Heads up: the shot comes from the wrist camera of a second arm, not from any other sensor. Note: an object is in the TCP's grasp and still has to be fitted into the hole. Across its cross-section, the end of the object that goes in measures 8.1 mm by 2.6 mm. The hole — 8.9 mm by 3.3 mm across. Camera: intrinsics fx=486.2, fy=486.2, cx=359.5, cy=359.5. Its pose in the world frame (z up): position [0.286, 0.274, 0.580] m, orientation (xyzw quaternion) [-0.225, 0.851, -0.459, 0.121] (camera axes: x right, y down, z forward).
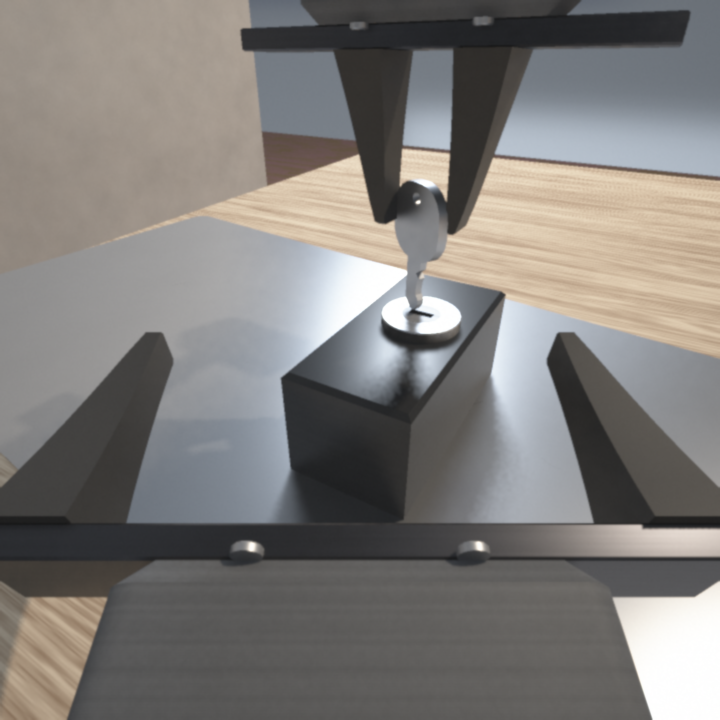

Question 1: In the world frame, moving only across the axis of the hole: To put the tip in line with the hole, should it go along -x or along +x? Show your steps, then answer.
Move right ≈ 2.6 mm, along [-0.93, -0.37, 0.00]
Move to the far side ≈ -2.7 mm, along [0.37, -0.93, 0.00]
x: 2.6 × -0.93 + -2.7 × 0.37 = -3.4 mm
Final answer: -x

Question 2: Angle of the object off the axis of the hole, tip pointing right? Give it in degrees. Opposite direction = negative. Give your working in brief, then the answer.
Tip at (414, 307)
30 mm back along its center line: (419, 225)
If it were straight, that would be at (419, 225)
The difference has a component of 0.4 px left
At about 3.09 px/mm, that's 0.4 / 3.09 = 0.1 mm
Its back end leans asin(0.1 / 30) = 0° that way
Final answer: 0

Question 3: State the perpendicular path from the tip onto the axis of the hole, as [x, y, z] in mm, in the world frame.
[-3.4, 1.5, 0.0]

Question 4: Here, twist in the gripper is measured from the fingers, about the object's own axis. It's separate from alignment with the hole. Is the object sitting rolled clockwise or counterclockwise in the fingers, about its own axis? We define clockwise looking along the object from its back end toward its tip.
Clockwise

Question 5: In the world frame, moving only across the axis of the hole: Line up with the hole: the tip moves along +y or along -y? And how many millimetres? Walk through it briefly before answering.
Move right ≈ 2.6 mm, along [-0.93, -0.37, 0.00]
Move to the far side ≈ -2.7 mm, along [0.37, -0.93, 0.00]
y: 2.6 × -0.37 + -2.7 × -0.93 = 1.5 mm
Final answer: +y, 1.5 mm

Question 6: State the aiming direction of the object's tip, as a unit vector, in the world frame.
[0.00, 0.00, -1.00]

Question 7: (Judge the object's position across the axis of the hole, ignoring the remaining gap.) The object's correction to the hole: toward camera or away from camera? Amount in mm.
Toward camera, 2.7 mm.

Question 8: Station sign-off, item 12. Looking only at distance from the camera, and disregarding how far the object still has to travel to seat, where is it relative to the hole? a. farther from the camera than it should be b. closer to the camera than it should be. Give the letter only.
a

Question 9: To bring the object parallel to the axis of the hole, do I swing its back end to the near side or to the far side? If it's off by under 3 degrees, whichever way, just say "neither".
neither

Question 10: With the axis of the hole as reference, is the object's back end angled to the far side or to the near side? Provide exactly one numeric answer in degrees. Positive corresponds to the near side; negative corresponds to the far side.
0

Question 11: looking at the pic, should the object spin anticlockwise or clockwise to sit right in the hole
anticlockwise

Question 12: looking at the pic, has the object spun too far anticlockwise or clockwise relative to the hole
clockwise

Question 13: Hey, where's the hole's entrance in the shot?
(421, 313)

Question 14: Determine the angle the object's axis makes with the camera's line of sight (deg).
63 degrees

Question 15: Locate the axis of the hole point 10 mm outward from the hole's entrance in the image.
(423, 287)

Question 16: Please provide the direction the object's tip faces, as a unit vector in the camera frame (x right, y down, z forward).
[0.00, 0.84, 0.55]

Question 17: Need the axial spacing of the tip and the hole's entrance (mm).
0.8 mm

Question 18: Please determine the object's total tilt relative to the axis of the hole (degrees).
0 degrees
